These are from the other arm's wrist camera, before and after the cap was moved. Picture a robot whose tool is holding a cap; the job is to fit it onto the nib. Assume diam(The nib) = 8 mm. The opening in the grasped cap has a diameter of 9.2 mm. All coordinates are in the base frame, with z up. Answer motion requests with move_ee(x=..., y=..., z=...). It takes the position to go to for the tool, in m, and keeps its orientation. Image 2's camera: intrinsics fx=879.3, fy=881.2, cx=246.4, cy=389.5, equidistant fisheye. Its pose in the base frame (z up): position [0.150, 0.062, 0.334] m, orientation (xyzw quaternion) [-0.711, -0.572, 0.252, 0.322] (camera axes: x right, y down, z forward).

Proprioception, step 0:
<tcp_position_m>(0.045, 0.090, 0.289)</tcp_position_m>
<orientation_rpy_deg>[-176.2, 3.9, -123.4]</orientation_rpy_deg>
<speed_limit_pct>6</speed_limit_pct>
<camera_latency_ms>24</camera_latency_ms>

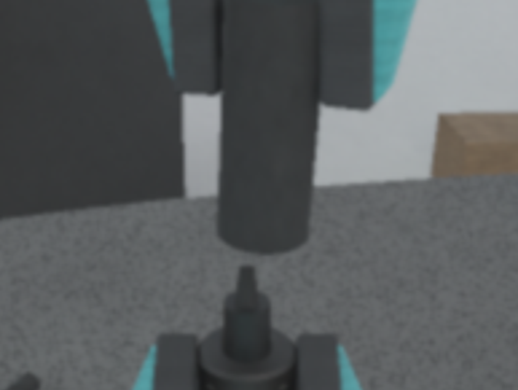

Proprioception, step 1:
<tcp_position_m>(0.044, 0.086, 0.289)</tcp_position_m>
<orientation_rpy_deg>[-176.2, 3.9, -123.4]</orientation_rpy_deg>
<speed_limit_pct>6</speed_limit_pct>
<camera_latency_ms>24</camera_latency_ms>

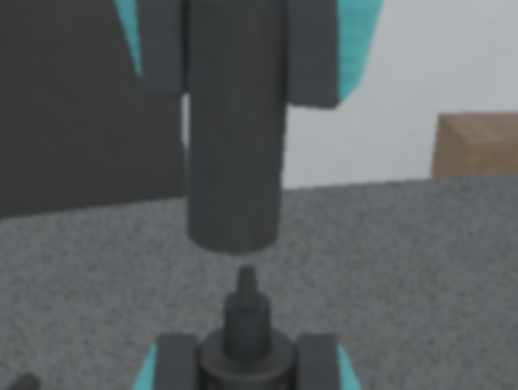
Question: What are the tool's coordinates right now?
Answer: (0.044, 0.086, 0.289)

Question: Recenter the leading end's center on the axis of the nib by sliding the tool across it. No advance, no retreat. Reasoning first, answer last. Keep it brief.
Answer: Now at (0.044, 0.086, 0.289)
Move by (-0.004, 0.003, 0.000)
x: 0.044 - 0.004 = 0.040
y: 0.086 + 0.003 = 0.089
z: 0.289 + 0.000 = 0.289
Final answer: move_ee(x=0.040, y=0.089, z=0.289)
